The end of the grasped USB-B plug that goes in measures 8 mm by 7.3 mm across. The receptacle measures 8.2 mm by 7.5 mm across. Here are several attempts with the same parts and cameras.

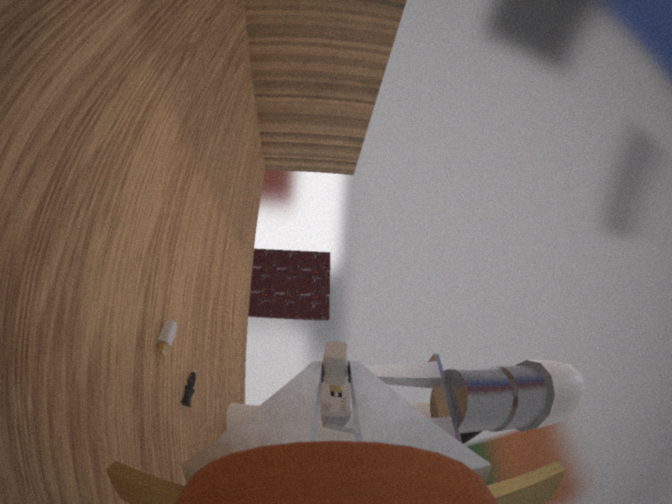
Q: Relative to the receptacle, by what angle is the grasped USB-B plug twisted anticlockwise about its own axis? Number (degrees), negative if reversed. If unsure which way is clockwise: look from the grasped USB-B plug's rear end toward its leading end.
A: -6
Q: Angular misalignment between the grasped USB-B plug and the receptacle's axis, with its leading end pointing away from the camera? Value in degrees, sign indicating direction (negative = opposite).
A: -2
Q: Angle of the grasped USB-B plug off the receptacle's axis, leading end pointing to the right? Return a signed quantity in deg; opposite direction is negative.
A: 0
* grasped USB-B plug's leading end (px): (336, 387)
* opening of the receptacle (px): (336, 391)
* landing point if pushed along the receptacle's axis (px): (336, 394)
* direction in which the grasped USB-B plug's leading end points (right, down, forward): [0.01, 0.85, 0.52]
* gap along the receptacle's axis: 10.3 mm

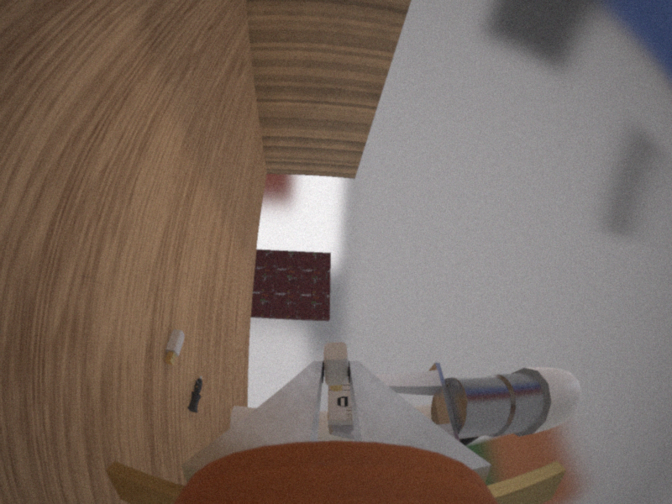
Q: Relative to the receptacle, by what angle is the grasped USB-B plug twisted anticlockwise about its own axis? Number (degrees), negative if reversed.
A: 4
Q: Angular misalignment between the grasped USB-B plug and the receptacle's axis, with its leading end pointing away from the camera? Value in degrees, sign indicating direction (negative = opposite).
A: 0
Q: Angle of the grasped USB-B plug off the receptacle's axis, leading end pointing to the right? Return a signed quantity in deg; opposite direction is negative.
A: 0
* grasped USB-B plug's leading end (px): (335, 386)
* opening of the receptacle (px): (342, 401)
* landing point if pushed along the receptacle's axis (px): (335, 401)
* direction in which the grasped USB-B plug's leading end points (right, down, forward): [0.00, 0.83, 0.55]
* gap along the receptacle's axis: 23.2 mm

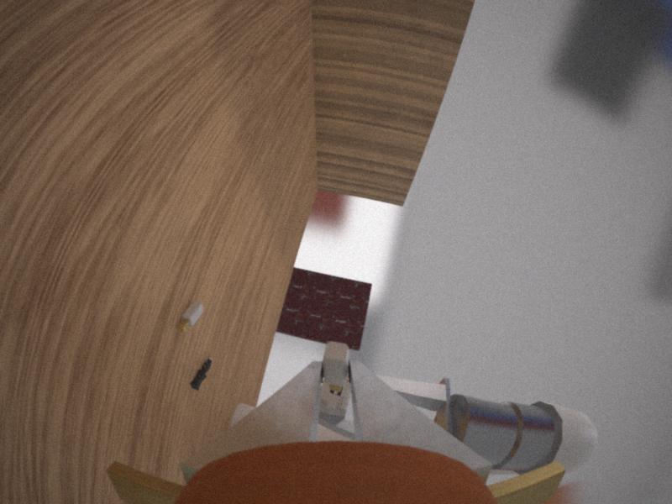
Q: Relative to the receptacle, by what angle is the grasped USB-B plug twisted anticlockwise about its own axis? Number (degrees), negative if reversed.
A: 1
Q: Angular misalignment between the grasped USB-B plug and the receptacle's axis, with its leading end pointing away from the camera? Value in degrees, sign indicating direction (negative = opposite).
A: 6
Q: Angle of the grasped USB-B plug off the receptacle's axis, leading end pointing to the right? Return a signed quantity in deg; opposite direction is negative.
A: 2
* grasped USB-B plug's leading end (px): (336, 386)
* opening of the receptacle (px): (336, 389)
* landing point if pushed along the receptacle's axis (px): (335, 393)
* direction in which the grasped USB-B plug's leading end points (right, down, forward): [0.00, 0.83, 0.56]
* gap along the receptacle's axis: 9.4 mm
